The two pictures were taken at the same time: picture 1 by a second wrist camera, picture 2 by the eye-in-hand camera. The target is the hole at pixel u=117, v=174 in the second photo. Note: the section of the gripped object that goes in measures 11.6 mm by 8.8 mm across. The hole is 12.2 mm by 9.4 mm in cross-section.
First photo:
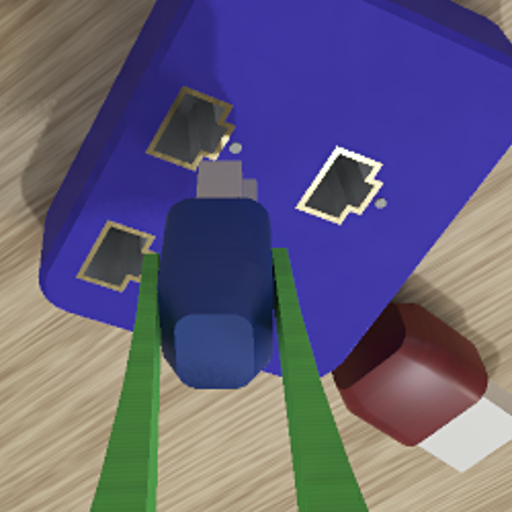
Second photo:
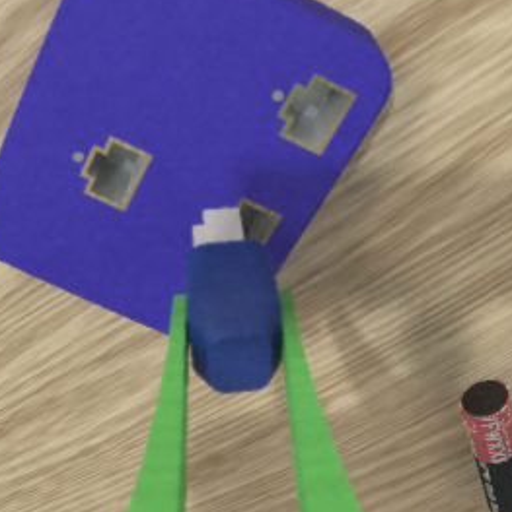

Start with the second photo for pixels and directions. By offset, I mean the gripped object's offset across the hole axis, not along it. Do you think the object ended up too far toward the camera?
No

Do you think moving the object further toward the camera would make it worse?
No

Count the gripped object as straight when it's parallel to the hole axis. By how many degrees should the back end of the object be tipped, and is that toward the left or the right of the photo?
7°, toward the left.

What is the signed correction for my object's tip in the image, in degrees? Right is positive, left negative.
7°

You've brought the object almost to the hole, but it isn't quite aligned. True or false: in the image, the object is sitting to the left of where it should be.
False

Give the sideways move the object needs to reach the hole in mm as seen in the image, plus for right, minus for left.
-22.3 mm

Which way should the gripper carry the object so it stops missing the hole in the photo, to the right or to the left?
It should carry it to the left.

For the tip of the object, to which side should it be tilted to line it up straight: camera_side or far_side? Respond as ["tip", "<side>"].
["tip", "far_side"]

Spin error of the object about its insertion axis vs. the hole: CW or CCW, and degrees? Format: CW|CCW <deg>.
CCW 29

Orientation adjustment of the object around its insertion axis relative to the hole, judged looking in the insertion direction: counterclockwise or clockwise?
clockwise
